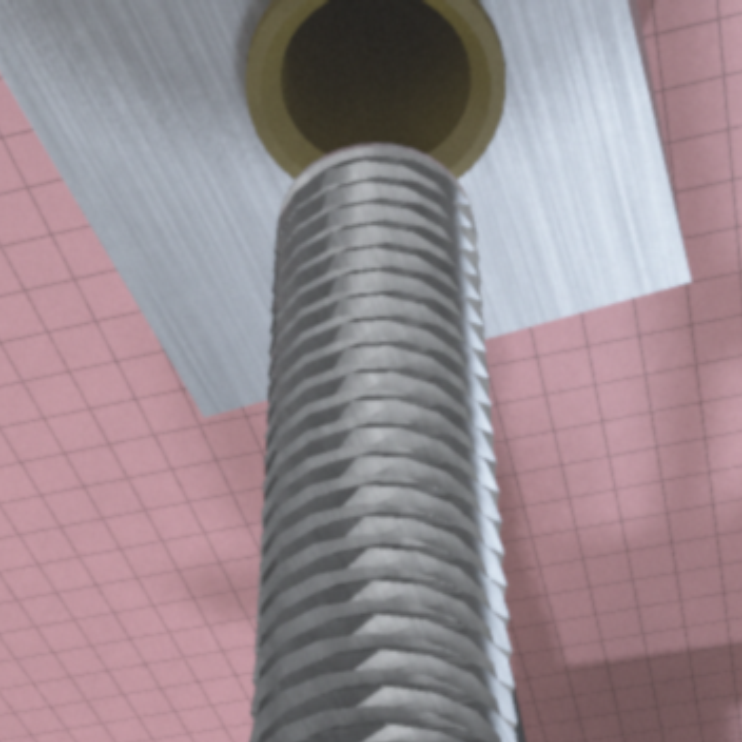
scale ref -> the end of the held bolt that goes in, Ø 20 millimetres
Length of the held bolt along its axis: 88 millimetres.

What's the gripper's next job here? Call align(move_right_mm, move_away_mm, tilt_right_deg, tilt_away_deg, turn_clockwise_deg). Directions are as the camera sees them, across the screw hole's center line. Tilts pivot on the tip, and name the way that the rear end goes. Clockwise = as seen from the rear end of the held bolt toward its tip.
align(0.0, 0.1, 0, 0, 0)
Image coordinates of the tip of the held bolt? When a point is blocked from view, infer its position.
(376, 229)
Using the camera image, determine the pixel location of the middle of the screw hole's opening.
(375, 93)
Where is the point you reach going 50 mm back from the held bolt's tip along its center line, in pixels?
(381, 623)
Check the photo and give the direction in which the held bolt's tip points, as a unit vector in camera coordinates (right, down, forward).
[-0.01, -0.81, 0.59]
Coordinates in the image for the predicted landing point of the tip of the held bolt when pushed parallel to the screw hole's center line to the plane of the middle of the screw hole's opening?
(375, 92)
